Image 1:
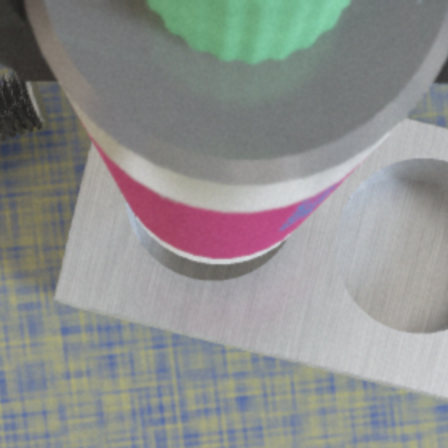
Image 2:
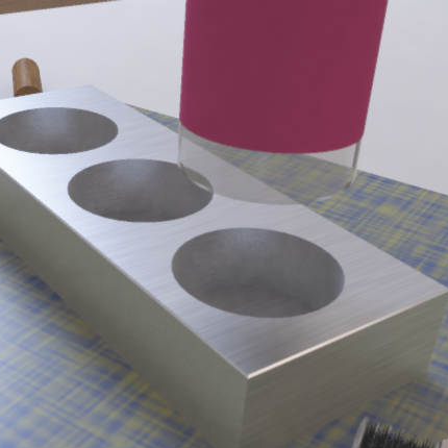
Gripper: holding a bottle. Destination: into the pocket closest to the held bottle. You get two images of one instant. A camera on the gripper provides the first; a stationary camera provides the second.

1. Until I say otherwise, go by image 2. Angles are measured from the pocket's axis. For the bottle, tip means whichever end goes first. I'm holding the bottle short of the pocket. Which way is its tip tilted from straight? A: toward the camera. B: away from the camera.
A
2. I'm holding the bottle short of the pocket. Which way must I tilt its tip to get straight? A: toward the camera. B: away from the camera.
B
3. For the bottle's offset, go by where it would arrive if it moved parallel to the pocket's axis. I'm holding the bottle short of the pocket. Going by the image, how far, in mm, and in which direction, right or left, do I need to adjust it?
1.2 mm, right
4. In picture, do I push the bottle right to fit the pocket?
Yes
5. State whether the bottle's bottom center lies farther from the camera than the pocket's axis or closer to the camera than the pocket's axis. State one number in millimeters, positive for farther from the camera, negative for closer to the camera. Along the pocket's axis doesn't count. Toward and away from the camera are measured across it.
+1.4
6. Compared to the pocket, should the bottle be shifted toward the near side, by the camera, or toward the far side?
Toward the near side, 1.4 mm.
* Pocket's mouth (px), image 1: (212, 192)
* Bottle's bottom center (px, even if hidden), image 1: (219, 164)
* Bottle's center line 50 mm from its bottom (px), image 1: (230, 82)
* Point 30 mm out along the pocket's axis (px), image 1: (211, 158)
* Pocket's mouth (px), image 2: (257, 268)
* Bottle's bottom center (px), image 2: (264, 172)
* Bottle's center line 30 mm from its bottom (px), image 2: (279, 49)
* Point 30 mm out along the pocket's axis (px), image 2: (270, 164)
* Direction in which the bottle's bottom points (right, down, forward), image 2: [-0.05, 0.85, 0.52]
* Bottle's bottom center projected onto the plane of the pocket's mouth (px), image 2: (253, 265)
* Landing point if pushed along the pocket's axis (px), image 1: (219, 194)
